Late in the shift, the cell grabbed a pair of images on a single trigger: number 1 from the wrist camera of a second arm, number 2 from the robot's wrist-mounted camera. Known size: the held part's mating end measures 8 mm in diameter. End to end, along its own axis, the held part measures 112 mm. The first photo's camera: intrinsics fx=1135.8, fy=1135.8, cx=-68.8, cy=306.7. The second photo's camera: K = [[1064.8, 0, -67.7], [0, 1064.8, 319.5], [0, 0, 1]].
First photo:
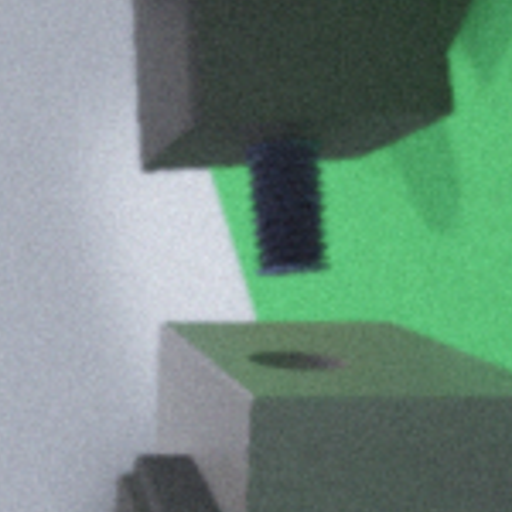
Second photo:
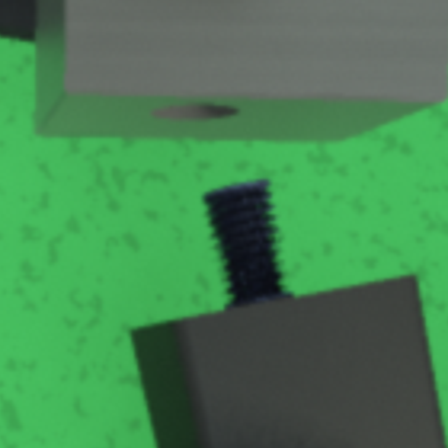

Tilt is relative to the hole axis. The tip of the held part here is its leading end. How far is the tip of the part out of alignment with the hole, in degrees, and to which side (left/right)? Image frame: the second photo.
12 degrees, left
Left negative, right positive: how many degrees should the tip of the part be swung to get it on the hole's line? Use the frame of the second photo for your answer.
12°
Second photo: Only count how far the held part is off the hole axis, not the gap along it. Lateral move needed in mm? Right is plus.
-4.5 mm
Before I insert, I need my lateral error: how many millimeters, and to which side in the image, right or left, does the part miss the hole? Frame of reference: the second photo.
4.5 mm, right
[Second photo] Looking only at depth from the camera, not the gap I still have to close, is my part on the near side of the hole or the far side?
It's on the far side.
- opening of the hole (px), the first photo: x=296, y=360
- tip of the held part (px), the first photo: x=293, y=273
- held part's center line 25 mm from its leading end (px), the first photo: x=273, y=33
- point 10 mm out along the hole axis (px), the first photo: x=301, y=260
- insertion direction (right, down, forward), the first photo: [0.00, 0.99, 0.15]
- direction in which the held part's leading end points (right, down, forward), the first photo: [0.07, 1.00, -0.05]
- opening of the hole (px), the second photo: x=194, y=112
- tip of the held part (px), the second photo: x=235, y=187
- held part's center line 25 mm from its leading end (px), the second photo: x=280, y=407
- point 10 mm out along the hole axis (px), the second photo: x=192, y=202
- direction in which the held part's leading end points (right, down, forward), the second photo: [-0.19, -0.98, 0.05]
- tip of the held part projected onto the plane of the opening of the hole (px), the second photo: x=236, y=114
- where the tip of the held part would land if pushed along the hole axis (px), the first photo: x=289, y=351
